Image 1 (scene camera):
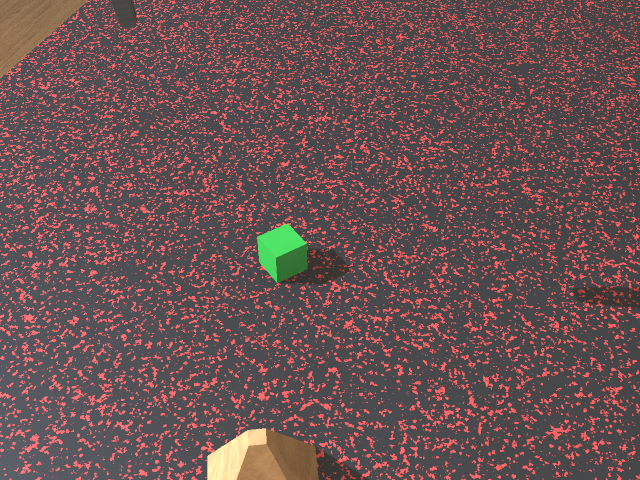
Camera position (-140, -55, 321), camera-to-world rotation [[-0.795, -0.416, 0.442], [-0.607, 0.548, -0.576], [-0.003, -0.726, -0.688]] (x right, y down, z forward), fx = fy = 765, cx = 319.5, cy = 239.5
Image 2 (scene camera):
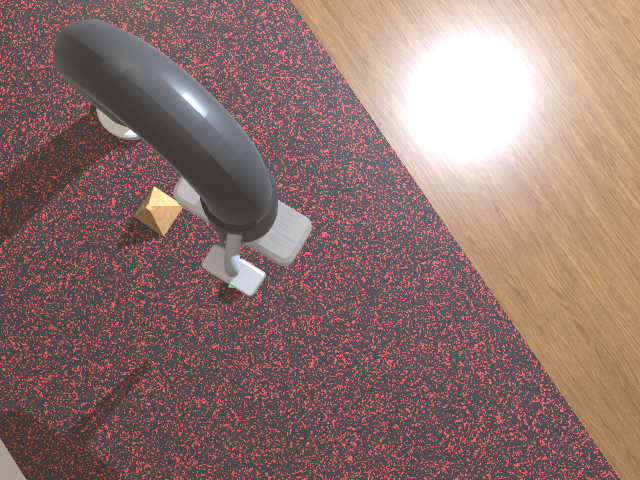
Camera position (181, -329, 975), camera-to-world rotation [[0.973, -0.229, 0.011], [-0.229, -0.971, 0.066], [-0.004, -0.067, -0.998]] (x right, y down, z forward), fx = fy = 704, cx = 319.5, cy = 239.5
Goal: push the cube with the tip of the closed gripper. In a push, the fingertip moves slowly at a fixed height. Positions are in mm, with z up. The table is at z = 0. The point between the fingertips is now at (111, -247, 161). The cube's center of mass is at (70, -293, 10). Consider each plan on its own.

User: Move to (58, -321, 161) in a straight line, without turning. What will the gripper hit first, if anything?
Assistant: Nothing

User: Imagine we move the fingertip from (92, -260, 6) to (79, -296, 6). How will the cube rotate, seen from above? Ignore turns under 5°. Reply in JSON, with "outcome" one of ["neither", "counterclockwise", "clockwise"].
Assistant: {"outcome": "clockwise"}

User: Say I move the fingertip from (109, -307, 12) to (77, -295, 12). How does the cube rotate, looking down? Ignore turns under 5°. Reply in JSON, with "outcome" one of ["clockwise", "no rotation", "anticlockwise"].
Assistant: {"outcome": "no rotation"}

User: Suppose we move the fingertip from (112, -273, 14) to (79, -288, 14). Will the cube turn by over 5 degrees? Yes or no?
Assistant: No

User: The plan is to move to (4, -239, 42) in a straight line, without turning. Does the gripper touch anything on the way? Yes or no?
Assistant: No

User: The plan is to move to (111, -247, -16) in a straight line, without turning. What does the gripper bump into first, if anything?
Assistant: The table

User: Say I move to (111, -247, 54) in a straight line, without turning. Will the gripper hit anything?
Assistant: No.
